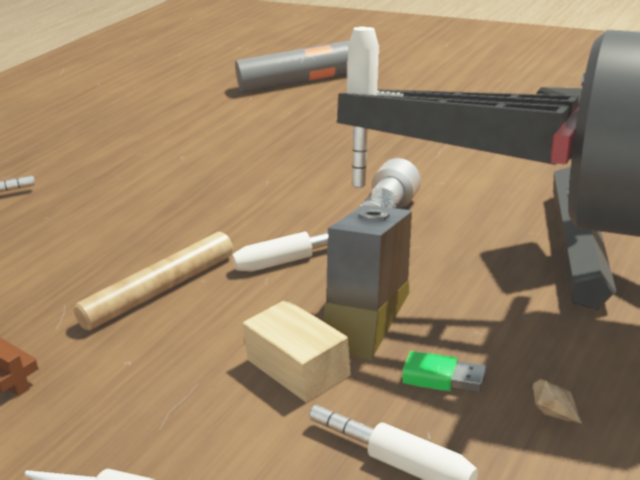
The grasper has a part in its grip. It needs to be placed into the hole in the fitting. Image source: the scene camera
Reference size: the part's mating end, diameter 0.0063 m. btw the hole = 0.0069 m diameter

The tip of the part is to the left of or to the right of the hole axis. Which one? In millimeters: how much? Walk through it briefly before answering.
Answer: Tip at (358, 186), hole at (373, 213)
Gap along the axis ≈ 11.6 mm
Pushed straight in, it lands at (357, 211)
Its miss has a component of 16.0 px to the left
Scale that way ≈ 2.23 px/mm
Offset = 16.0 / 2.23 = 7.2 mm
Final answer: 7.2 mm left
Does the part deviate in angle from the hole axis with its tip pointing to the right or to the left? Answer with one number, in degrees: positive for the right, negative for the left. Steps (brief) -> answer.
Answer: Tip at (358, 186)
50 mm back along its center line: (362, 74)
If it were straight, that would be at (362, 73)
The difference has a component of 0.0 px to the left
At about 2.33 px/mm, that's 0.0 / 2.33 = 0.0 mm
Its rear end leans asin(0.0 / 50) = 0° that way
Final answer: 0
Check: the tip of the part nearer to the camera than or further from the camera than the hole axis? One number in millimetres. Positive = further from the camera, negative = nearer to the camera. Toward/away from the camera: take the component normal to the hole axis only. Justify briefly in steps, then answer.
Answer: Tip at (358, 186), hole at (373, 213)
Gap along the axis ≈ 11.6 mm
Pushed straight in, it lands at (357, 211)
Its miss has a component of 1.2 px further from the camera
Scale that way ≈ 0.58 px/mm
Offset = 1.2 / 0.58 = 2.1 mm
Final answer: 2.1
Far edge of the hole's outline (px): (373, 211)
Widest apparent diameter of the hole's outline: 15 px
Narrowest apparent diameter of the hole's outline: 4 px
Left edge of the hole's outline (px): (366, 213)
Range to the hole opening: 39.8 cm
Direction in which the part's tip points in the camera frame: [-0.02, 0.94, 0.35]
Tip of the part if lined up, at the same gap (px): (374, 188)
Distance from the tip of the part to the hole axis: 7.5 mm
